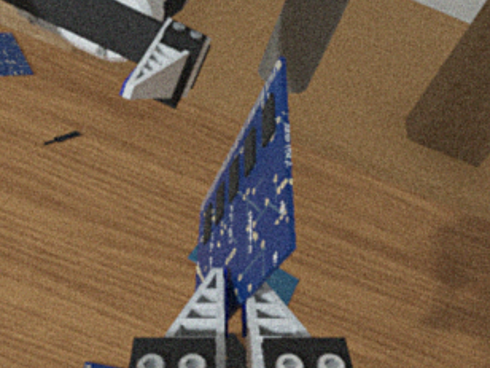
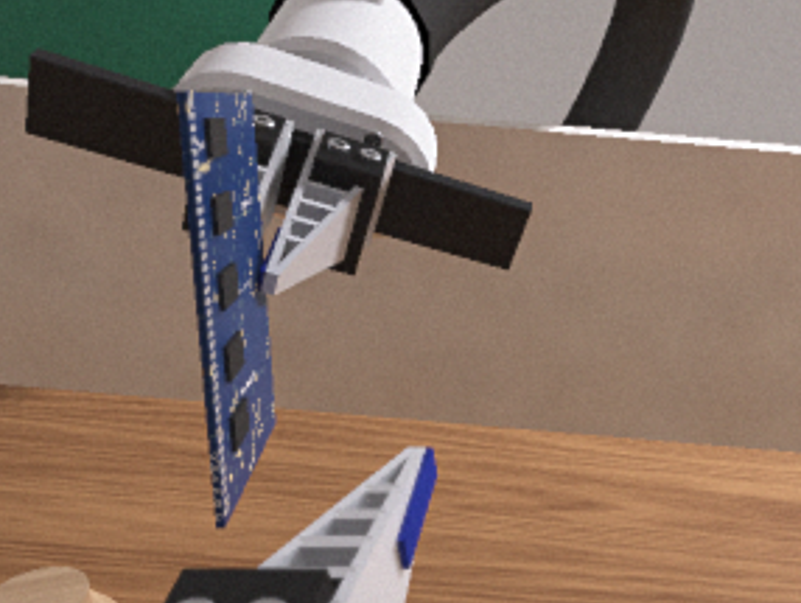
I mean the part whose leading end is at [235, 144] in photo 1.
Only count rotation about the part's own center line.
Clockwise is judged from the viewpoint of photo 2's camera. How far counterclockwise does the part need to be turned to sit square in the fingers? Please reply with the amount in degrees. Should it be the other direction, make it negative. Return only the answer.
-17.3
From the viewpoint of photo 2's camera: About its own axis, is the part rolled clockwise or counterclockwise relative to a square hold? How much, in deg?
Counterclockwise, 17.3 deg
